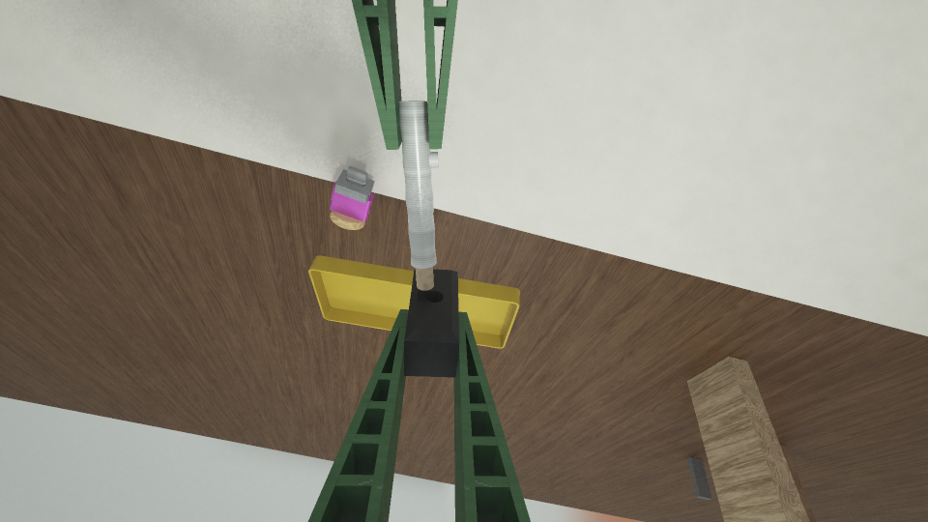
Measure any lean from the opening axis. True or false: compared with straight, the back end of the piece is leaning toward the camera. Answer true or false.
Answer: false

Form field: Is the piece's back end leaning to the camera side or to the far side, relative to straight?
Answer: The back end leans 9° to the far side.

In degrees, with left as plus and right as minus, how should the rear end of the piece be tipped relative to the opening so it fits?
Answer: -5°

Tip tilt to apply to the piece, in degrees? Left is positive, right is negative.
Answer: +5°

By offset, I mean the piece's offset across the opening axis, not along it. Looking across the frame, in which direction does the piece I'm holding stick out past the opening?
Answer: To the left.

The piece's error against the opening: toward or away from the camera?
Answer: Away

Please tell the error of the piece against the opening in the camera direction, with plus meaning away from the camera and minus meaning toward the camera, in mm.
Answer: +3 mm

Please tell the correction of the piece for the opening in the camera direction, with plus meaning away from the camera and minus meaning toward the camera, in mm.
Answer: -3 mm
